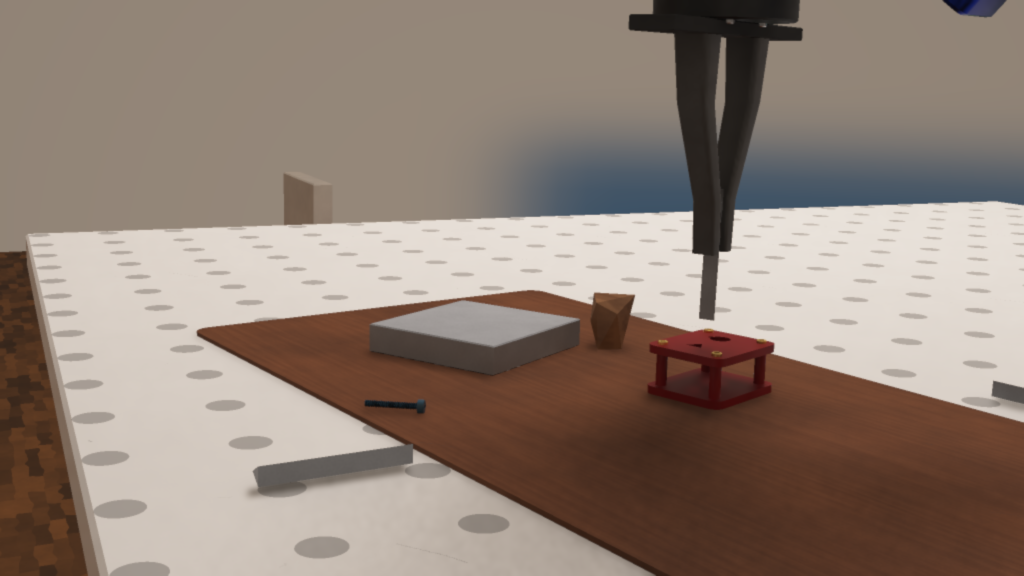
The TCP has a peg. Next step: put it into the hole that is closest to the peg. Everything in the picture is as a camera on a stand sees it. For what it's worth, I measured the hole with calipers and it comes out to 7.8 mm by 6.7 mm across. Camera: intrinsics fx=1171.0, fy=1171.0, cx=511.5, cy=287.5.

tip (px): [708, 319]
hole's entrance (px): [696, 345]
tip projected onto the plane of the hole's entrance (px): [706, 346]

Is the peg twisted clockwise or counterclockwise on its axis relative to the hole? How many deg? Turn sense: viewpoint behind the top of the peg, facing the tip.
Can't tell exactly from this view: somewhere between 1 degree clockwise and 27 degrees counterclockwise. I'd look again from closer, or from another side.
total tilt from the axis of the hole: 3 degrees
